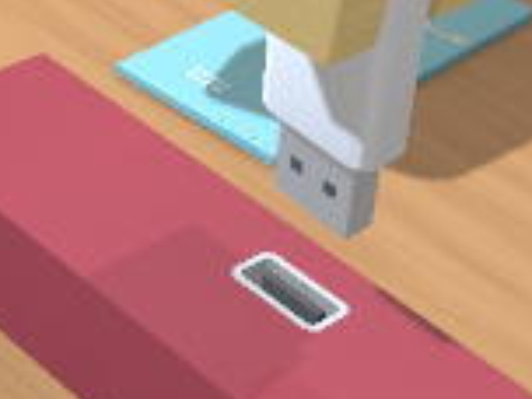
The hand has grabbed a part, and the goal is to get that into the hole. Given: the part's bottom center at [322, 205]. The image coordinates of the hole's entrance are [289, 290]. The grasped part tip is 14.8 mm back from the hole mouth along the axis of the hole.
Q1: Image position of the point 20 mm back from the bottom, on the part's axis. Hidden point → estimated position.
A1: [339, 70]
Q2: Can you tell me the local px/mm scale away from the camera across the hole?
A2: 5.2
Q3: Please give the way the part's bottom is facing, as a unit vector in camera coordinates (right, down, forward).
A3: [-0.04, 0.76, 0.65]
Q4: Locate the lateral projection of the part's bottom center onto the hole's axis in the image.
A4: [302, 193]
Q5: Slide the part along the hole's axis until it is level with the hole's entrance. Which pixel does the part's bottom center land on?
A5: [307, 303]
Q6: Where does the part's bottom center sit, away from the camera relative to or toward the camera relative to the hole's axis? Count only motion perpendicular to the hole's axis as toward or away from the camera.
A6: toward
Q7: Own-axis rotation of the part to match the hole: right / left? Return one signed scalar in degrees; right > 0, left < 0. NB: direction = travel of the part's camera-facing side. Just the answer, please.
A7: 0
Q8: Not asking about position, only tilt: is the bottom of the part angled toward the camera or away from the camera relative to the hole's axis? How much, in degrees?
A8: away, 6 deg
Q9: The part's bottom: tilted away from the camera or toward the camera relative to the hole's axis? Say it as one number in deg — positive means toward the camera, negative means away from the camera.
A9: -6
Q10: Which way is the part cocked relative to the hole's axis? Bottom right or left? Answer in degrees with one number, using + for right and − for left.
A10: 1
